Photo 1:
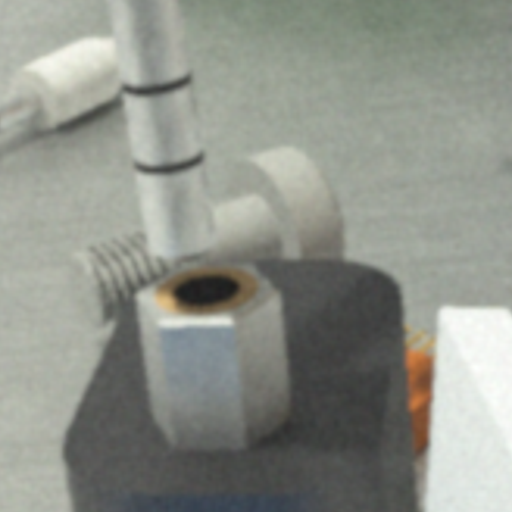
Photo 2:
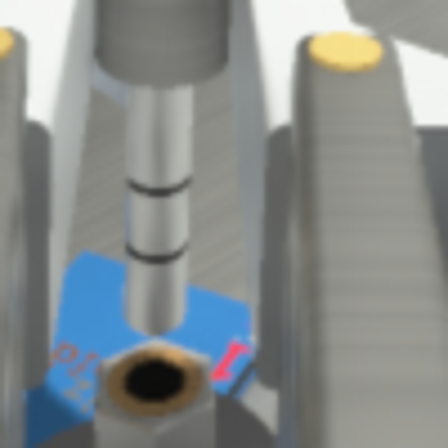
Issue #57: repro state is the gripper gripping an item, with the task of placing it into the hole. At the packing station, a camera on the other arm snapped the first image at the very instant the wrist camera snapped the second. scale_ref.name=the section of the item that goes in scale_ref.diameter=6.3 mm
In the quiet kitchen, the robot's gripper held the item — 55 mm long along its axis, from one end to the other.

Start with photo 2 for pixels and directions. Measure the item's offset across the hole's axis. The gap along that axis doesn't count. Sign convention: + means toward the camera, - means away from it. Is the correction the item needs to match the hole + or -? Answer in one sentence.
The correction is +.
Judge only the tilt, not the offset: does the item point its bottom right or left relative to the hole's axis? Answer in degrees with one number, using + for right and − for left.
-3
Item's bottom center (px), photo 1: [183, 252]
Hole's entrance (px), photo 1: [206, 290]
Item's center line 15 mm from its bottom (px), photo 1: [159, 100]
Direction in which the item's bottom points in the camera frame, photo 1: [0.14, 0.94, 0.32]
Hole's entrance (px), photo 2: [154, 380]
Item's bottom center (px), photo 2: [154, 321]
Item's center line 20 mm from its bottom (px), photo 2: [159, 147]
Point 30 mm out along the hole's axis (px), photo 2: [146, 113]
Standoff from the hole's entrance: 5.1 mm
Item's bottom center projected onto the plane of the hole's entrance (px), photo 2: [155, 364]
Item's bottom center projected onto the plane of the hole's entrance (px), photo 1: [190, 301]
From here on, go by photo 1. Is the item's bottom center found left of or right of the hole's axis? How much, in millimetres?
1.7 mm left
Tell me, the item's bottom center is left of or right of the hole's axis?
Left
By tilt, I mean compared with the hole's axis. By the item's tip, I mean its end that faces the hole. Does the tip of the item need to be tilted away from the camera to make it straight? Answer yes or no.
yes
